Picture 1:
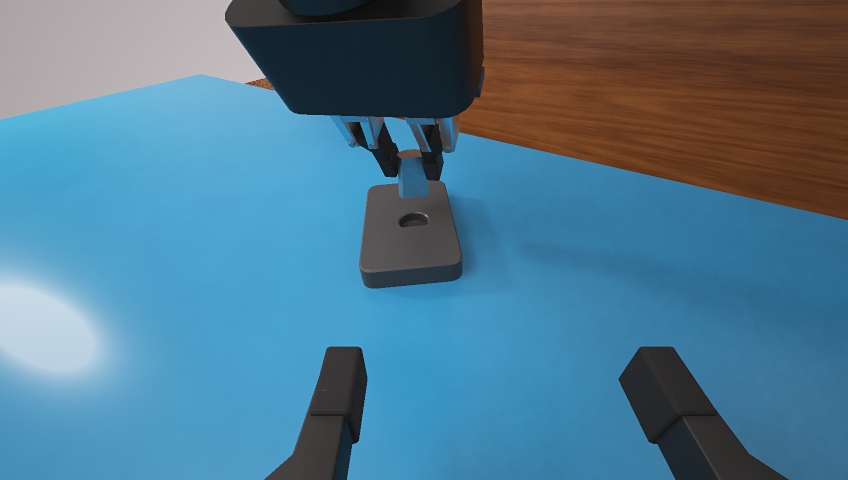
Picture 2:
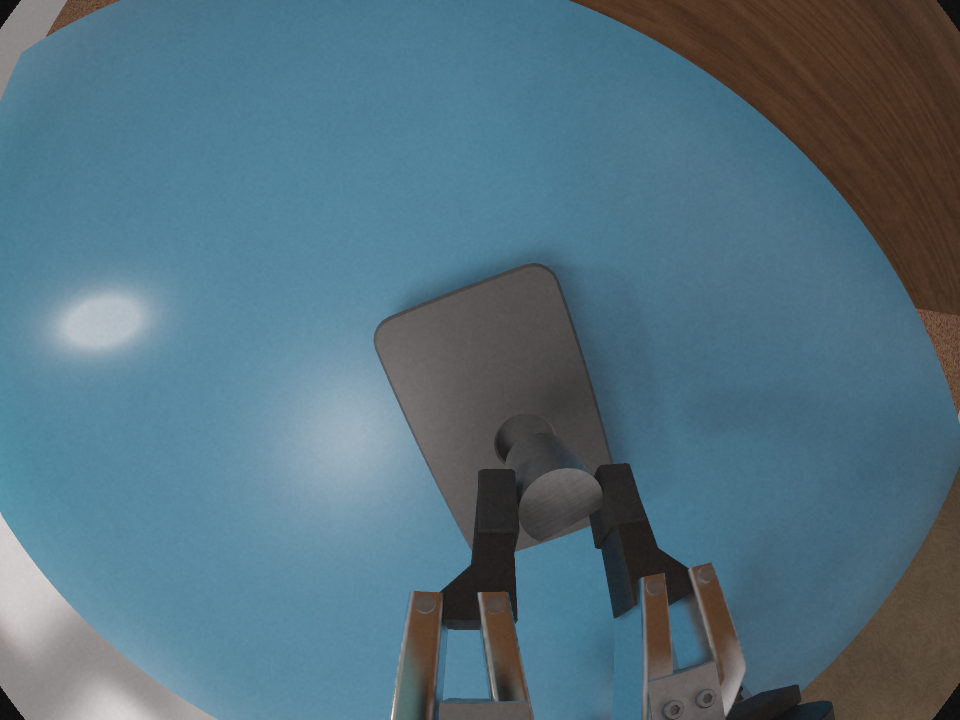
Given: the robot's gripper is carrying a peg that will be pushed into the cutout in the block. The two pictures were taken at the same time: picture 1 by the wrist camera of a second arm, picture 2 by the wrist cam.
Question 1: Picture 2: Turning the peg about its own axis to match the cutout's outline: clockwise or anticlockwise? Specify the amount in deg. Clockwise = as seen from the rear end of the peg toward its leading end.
8.7° clockwise
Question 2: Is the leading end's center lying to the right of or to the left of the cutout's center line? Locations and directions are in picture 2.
right
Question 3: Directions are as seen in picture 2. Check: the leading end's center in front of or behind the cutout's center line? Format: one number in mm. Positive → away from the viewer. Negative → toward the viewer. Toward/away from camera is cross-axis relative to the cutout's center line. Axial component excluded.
-2
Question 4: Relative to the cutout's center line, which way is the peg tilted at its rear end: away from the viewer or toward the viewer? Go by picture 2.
toward
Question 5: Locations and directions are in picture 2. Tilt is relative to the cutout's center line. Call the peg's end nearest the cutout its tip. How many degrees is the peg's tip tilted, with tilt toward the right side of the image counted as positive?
-3.5°
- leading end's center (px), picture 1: (413, 193)
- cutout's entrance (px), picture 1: (413, 220)
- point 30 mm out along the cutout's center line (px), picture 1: (410, 189)
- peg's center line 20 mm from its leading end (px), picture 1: (413, 169)
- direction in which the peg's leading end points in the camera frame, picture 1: [0.00, 0.83, 0.55]
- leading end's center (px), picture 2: (538, 464)
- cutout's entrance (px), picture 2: (525, 443)
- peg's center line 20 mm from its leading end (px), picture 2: (551, 489)
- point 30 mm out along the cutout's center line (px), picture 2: (537, 479)
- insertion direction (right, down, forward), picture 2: [-0.01, -0.19, 0.98]
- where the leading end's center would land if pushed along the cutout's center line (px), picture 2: (529, 436)
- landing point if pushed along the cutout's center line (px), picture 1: (416, 218)
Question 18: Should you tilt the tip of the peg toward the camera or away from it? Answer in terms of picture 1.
away
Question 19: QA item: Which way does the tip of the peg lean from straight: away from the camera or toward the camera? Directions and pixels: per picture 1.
The tip leans 5.0° toward the camera.
